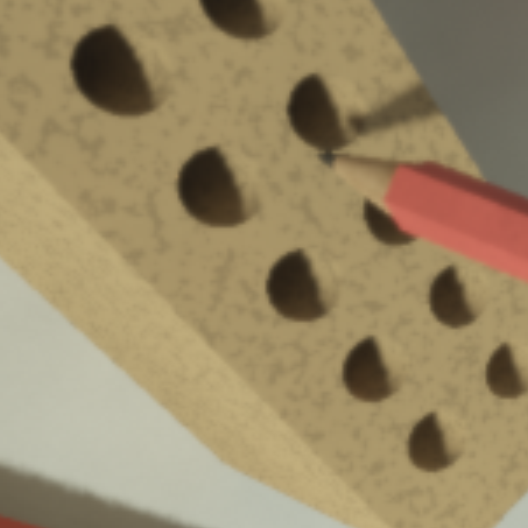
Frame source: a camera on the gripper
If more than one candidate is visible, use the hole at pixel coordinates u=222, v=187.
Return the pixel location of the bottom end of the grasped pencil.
x=320, y=155
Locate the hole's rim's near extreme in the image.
x=178, y=173
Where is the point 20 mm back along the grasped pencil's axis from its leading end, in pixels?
x=447, y=207
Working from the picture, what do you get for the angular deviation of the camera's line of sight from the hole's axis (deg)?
30
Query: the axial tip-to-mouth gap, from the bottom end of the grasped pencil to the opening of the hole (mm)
2
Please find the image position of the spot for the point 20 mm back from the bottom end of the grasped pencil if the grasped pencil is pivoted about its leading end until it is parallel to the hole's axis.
x=435, y=191
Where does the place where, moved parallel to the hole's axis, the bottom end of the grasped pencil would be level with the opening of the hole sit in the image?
x=309, y=152
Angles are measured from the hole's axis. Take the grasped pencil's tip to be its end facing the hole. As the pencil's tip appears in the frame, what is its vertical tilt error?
Tip tilted up
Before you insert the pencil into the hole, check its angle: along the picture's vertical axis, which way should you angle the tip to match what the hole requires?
Down
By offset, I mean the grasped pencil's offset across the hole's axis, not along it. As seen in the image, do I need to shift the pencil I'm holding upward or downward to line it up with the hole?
downward
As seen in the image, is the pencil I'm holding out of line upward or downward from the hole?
upward
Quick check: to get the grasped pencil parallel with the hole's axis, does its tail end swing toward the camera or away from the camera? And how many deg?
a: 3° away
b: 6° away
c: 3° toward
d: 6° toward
d
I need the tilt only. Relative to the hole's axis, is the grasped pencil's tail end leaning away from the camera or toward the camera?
Away
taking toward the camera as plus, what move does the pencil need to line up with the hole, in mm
+8 mm
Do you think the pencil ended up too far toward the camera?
No
